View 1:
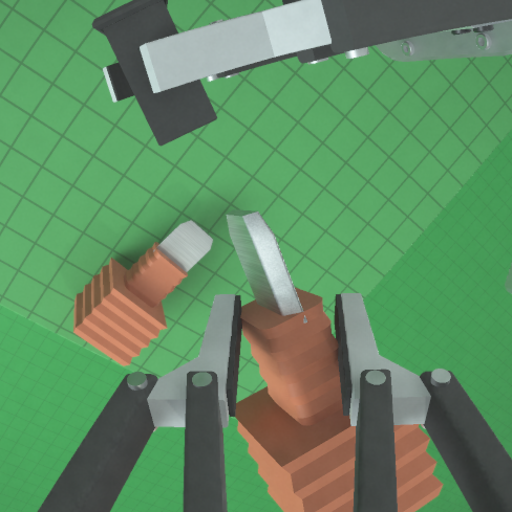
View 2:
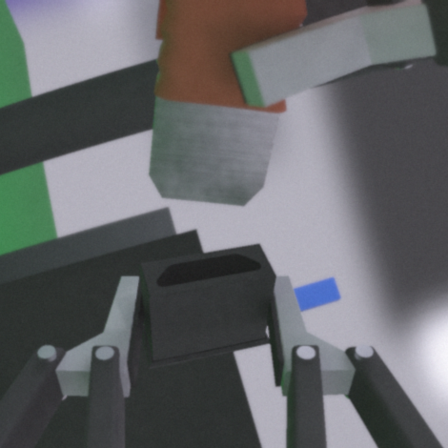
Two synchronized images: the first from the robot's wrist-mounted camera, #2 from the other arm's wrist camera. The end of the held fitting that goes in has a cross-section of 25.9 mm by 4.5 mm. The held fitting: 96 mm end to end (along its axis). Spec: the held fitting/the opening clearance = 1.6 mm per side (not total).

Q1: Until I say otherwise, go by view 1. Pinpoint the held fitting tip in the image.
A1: (239, 212)

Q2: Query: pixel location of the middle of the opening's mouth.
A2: (185, 125)

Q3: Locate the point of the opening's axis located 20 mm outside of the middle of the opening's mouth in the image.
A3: (220, 198)

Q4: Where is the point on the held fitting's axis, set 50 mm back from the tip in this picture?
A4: (305, 379)

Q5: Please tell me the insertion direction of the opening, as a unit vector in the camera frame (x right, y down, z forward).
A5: [-0.38, -0.82, -0.43]

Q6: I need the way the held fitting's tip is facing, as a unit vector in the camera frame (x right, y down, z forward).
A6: [-0.34, -0.89, -0.31]

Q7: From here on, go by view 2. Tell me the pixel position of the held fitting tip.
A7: (203, 198)

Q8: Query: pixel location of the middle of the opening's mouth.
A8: (207, 268)

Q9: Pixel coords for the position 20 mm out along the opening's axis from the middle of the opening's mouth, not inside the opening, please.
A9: (210, 210)

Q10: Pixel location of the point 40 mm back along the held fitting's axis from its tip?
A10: (229, 29)

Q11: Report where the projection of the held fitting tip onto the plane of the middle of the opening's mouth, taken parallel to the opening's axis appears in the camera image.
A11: (200, 277)

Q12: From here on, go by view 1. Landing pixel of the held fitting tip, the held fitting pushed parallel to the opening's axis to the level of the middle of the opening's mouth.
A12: (195, 119)

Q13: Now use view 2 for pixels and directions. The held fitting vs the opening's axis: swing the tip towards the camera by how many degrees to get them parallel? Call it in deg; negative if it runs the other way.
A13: -6

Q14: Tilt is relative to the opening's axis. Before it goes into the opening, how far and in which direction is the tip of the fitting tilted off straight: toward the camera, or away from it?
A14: 6° toward the camera

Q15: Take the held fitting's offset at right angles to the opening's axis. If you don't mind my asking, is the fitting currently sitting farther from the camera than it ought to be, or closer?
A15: closer

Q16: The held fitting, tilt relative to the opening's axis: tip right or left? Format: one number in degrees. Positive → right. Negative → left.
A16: -6

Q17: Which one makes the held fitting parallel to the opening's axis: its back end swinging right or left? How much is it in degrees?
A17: Left, 6 deg

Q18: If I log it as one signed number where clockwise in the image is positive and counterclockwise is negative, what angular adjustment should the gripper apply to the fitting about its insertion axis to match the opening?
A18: -15°

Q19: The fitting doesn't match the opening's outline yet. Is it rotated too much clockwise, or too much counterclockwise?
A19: It's rotated too much clockwise.
